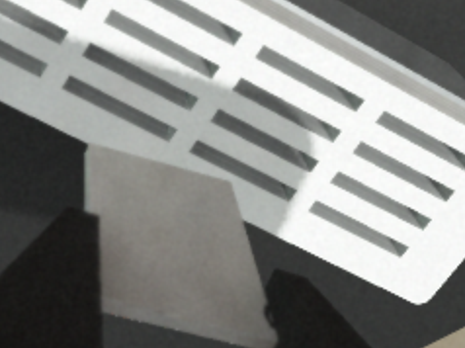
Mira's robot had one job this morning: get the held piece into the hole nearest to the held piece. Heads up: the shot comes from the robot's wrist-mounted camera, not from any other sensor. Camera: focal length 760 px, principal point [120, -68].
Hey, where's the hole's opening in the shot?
[141, 77]
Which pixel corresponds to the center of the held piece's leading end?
[158, 167]
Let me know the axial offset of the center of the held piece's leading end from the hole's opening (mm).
31.8 mm
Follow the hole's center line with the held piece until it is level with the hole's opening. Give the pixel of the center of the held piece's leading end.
[144, 72]
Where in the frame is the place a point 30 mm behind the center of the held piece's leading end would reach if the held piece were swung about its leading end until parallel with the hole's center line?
[180, 312]
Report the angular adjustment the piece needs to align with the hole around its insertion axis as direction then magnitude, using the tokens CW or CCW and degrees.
CW 11.6
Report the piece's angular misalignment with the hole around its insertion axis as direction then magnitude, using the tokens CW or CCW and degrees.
CCW 11.6
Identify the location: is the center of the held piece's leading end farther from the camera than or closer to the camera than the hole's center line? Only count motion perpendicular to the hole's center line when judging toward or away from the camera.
closer
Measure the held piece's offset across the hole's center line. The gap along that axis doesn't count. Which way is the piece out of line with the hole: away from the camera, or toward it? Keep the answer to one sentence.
It is out of line toward the camera.
